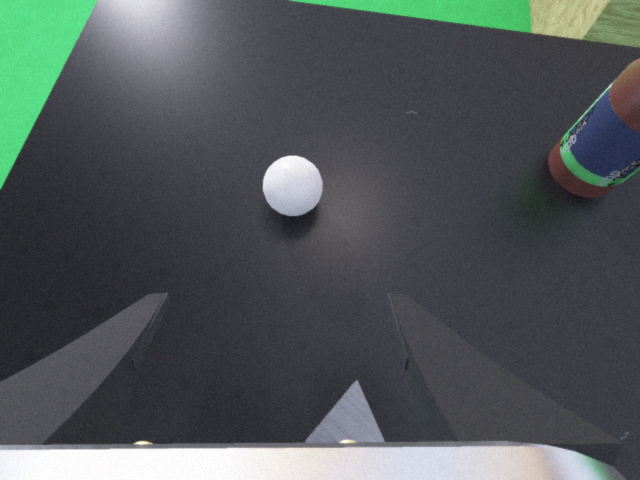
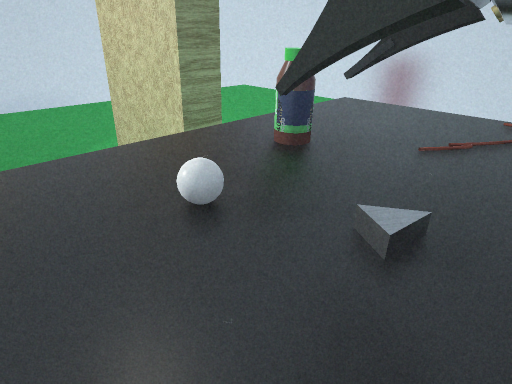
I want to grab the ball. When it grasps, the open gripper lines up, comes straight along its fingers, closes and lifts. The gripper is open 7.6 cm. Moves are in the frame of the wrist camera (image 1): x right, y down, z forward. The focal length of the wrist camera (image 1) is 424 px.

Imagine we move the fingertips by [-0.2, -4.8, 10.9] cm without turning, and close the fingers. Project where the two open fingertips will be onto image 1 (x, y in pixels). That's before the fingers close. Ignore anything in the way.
[229, 193] and [354, 194]

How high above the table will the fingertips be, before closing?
1.8 cm

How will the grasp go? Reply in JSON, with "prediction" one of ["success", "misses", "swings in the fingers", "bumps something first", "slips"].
{"prediction": "success"}
